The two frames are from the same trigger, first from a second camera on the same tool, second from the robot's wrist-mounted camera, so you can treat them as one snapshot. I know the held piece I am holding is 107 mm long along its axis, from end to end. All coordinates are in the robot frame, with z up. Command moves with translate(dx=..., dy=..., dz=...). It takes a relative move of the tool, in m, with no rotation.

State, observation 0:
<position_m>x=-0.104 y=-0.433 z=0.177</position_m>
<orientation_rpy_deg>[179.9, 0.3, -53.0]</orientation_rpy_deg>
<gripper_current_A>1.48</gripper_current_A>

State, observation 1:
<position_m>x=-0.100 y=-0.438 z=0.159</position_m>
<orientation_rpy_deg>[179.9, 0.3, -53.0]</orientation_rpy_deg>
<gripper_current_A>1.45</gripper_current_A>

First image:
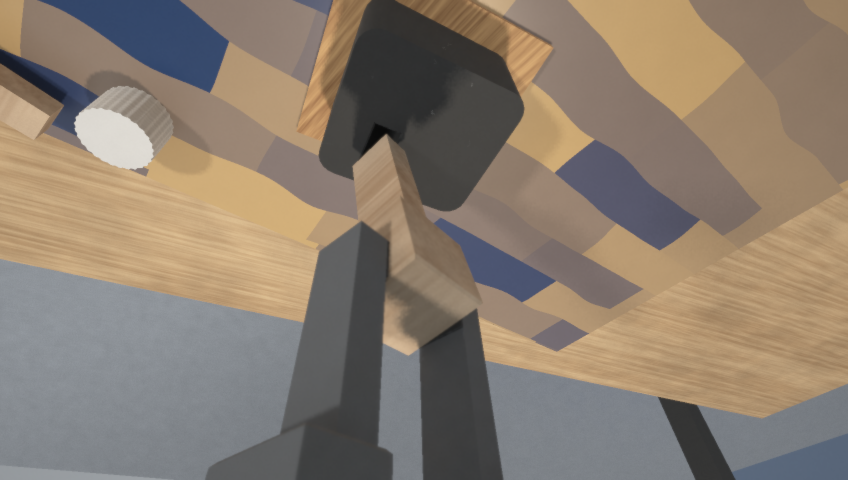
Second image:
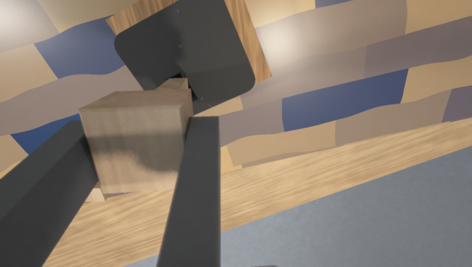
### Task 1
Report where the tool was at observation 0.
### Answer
x=-0.104 y=-0.433 z=0.177
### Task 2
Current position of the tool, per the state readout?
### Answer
x=-0.100 y=-0.438 z=0.159
